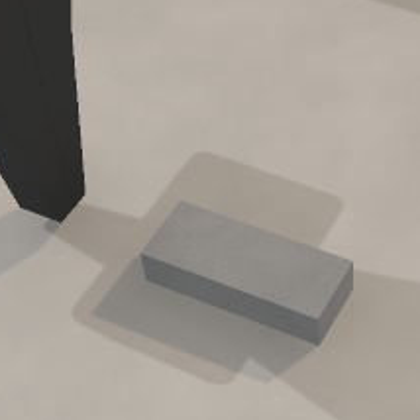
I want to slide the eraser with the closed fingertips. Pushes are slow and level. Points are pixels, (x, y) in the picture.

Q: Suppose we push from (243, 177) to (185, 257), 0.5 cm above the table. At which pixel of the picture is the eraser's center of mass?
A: (247, 271)

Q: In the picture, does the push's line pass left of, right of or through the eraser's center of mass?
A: Left of it

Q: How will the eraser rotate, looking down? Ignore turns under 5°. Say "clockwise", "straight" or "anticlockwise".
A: anticlockwise
